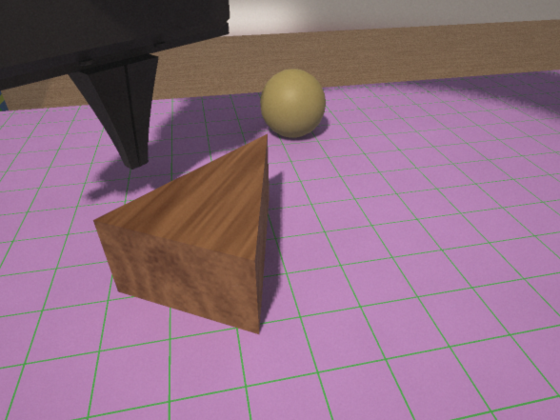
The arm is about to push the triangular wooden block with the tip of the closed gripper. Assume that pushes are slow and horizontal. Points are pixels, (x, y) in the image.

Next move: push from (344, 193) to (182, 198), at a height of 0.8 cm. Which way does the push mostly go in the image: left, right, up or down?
left

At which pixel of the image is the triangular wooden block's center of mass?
(215, 231)

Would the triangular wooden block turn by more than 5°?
Yes.
